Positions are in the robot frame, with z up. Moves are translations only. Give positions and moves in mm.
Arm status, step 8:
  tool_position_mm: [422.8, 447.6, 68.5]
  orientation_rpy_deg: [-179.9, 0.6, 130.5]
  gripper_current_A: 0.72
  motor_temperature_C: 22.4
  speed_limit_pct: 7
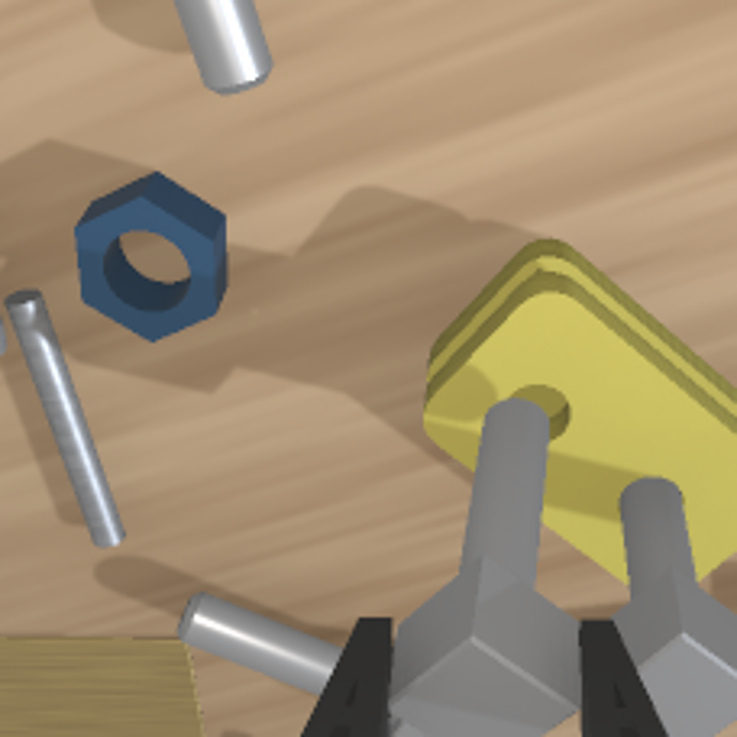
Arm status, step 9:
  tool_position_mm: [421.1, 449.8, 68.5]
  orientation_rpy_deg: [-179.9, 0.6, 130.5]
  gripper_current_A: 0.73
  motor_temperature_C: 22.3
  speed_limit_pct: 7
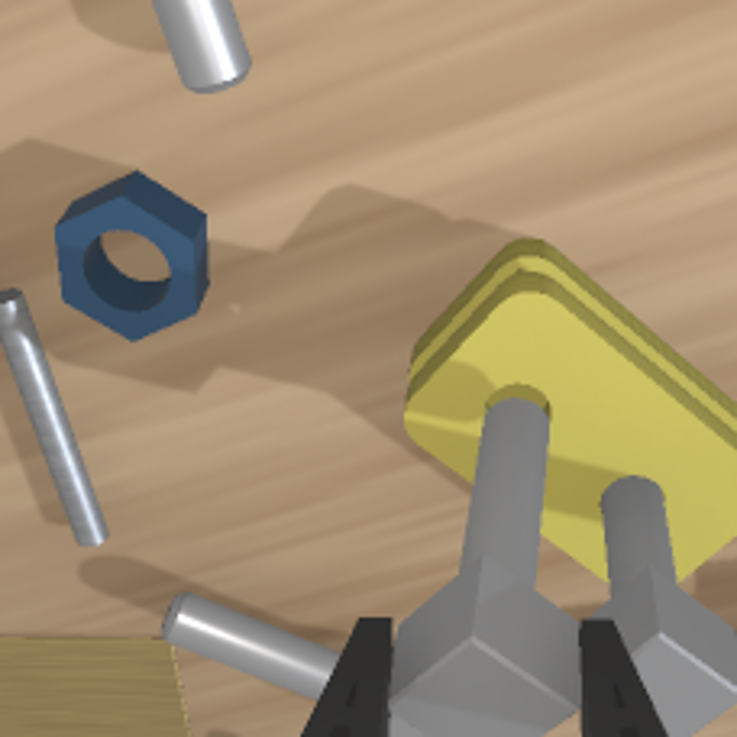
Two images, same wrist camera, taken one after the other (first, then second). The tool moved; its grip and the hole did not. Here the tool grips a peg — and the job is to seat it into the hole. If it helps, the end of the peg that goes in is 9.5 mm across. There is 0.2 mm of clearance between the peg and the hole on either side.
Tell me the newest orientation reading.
[-179.9, 0.6, 130.5]
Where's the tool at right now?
[421.1, 449.8, 68.5]
